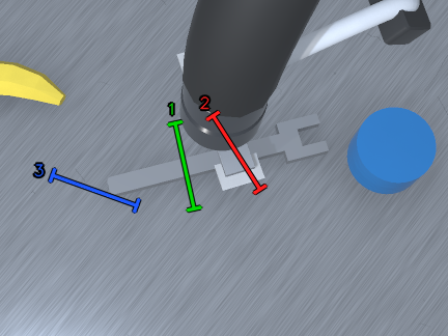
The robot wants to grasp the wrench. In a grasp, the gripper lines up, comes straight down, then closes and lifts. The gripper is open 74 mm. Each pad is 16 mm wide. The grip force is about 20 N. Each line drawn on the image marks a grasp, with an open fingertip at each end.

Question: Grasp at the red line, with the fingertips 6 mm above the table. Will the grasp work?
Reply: Yes
